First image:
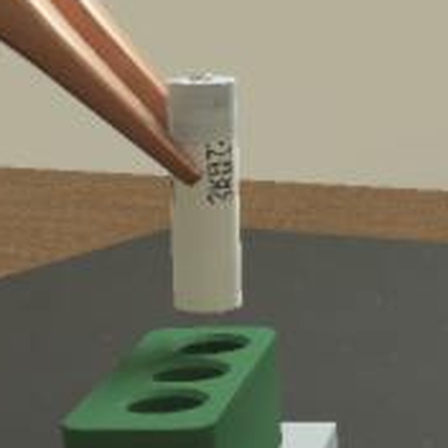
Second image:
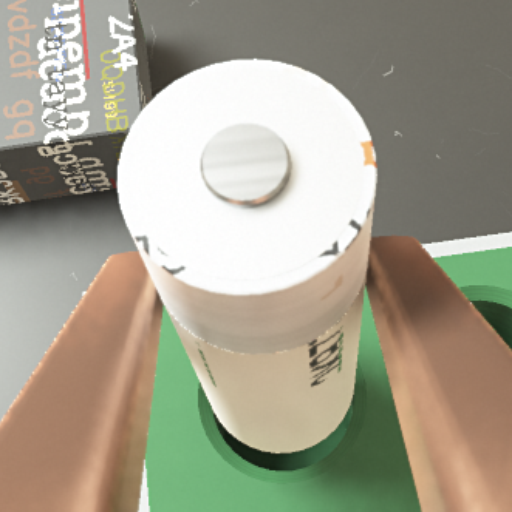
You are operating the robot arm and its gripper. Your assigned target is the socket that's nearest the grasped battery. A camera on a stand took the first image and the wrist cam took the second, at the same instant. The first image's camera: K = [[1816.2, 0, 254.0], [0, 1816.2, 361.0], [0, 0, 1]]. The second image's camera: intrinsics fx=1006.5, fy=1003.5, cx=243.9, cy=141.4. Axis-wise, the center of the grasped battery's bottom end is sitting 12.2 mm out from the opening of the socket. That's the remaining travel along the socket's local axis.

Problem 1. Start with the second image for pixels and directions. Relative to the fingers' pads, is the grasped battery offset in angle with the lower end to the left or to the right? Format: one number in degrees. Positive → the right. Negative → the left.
1.9

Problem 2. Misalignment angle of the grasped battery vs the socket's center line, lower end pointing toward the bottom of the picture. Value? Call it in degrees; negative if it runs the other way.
1.8

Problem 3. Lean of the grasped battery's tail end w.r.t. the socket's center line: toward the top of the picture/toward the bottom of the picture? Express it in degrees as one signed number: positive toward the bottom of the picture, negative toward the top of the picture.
-1.8

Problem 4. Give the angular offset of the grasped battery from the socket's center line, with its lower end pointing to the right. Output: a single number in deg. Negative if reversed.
1.2

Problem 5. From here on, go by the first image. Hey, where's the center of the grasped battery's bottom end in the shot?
[207, 305]

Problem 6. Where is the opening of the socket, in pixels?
[210, 343]

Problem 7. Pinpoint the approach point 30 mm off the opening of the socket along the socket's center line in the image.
[203, 249]

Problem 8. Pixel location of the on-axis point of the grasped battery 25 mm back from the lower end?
[205, 226]

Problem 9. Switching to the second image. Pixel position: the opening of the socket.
[281, 394]

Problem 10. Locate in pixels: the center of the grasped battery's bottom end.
[280, 377]

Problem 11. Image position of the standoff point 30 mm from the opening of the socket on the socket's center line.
[278, 348]

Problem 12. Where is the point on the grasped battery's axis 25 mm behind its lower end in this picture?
[272, 327]

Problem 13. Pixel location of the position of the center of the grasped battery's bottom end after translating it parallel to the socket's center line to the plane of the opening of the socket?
[281, 394]

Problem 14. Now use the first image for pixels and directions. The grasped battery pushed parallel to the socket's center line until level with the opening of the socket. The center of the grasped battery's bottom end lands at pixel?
[210, 343]
